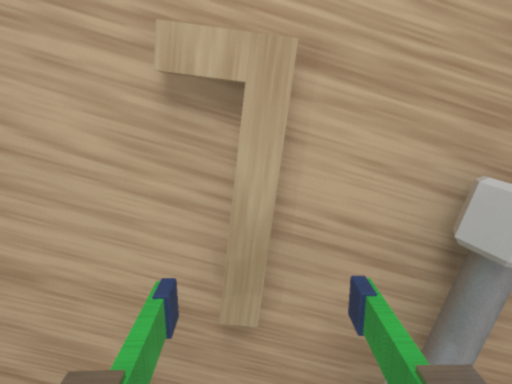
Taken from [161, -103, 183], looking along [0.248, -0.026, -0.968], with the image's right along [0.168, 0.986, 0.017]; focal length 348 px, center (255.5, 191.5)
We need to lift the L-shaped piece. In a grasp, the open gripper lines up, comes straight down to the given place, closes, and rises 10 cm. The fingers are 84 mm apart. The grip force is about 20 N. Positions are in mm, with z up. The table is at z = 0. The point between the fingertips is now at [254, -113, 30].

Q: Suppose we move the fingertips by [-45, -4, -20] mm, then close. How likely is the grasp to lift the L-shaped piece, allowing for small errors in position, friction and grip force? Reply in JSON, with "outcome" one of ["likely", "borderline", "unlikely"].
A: {"outcome": "likely"}

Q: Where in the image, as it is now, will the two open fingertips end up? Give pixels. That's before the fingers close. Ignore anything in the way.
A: [157, 201] and [320, 199]

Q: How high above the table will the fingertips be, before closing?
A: 10 mm

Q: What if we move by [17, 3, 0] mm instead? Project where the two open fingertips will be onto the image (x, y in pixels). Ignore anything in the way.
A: [191, 326] and [358, 323]

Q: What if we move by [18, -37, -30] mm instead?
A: [133, 306] and [276, 304]

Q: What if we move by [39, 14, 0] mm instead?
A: [222, 359] and [384, 356]

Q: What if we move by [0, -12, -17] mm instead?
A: [161, 283] and [317, 281]

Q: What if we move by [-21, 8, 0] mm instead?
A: [184, 255] and [361, 253]
